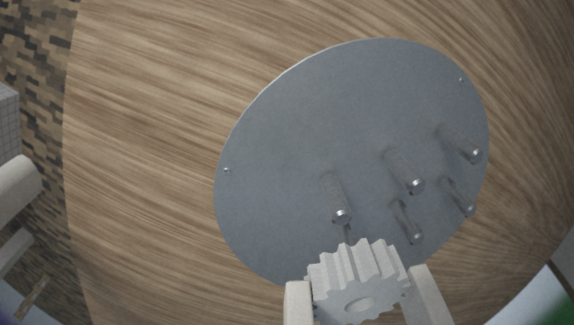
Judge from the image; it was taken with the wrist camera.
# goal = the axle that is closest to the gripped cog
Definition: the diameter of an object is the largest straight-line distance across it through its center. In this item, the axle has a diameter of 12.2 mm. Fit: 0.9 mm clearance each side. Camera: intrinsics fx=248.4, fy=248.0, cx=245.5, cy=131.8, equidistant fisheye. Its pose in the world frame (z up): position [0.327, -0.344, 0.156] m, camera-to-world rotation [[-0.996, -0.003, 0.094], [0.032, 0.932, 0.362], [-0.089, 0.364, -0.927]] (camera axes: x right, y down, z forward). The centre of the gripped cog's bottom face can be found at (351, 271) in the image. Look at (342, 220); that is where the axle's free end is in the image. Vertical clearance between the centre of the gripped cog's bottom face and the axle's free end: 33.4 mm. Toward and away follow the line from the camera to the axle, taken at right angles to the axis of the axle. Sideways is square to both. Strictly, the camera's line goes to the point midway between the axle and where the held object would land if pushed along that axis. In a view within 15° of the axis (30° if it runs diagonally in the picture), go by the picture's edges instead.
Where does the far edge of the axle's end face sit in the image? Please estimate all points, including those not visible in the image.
(344, 225)

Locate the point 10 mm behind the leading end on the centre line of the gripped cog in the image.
(356, 288)

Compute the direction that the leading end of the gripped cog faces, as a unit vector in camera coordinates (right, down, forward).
[0.09, -0.36, 0.93]

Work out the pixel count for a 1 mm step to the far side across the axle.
1.2

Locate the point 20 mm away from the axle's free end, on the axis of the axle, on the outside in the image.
(351, 245)

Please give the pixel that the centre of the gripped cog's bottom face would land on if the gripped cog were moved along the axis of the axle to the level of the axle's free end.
(338, 224)

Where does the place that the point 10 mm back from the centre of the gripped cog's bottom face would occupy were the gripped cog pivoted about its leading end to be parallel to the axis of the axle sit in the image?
(356, 288)

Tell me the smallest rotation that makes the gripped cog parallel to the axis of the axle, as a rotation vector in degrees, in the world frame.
[0, 0, 0]

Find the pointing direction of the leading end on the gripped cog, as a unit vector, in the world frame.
[0.00, 0.00, -1.00]

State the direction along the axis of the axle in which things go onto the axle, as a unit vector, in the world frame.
[0.00, 0.00, -1.00]

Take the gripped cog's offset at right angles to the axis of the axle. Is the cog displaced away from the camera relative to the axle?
Yes

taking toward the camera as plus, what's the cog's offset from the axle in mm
-2.6 mm
